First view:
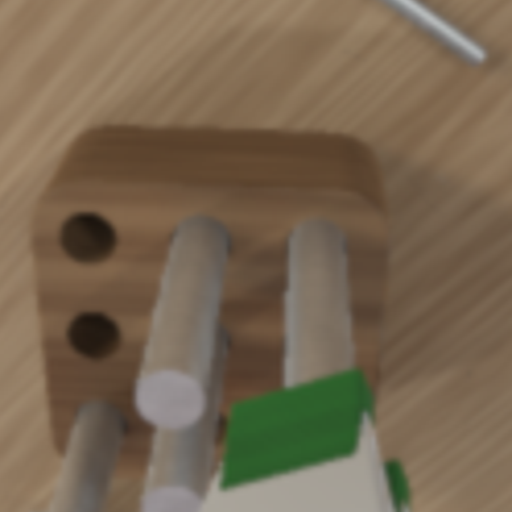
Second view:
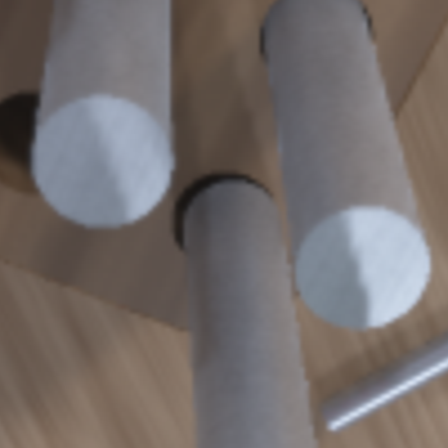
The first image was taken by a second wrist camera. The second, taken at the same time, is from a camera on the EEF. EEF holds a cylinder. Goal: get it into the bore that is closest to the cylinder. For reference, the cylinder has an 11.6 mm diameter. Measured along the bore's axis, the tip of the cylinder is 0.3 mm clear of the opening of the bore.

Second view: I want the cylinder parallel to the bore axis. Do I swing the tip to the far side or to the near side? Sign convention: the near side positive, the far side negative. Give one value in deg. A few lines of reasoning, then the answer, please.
If it were straight, the cylinder would be seen about 25° from end-on
It's seen about 26° from end-on
Its back end leans 26 - 25 = 1° to the far side, so its tip points to the near side
Answer: -1
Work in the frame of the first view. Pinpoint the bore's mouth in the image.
(316, 247)
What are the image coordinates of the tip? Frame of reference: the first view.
(317, 243)
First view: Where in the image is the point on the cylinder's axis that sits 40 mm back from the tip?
(319, 343)
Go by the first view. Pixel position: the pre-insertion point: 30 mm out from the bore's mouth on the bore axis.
(316, 321)
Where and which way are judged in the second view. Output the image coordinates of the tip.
(232, 226)
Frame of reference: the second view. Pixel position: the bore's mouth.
(224, 221)
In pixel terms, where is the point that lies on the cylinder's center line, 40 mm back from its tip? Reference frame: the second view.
(250, 402)
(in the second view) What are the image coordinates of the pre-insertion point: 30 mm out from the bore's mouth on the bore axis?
(233, 344)
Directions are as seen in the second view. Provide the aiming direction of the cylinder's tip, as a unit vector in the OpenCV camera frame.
[-0.02, -0.59, 0.81]
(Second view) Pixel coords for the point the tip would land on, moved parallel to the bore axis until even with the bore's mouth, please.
(232, 225)
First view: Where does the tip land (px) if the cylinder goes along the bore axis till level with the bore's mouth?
(317, 242)
